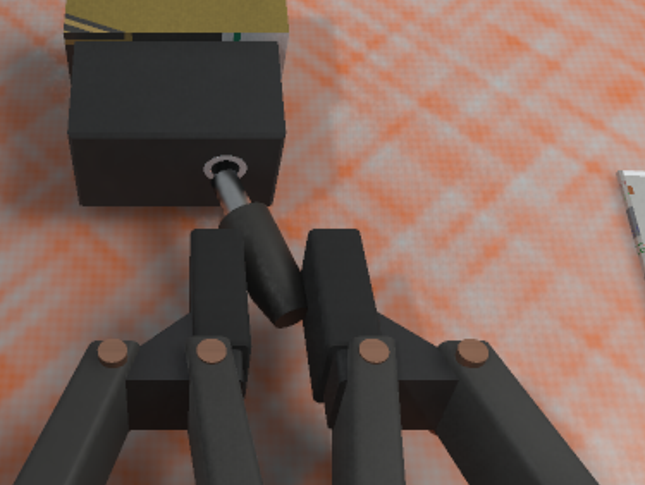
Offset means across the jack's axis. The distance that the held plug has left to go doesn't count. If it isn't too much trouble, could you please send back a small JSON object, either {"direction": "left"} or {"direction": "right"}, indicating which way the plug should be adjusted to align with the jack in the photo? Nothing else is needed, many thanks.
{"direction": "right"}

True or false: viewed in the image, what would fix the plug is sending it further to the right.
True

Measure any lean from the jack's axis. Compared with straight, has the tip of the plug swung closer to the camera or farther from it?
closer

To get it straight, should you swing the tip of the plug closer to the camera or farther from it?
farther

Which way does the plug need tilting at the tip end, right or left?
Right

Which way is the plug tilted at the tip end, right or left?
Left

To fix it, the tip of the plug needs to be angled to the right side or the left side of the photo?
It needs to be angled to the right side.
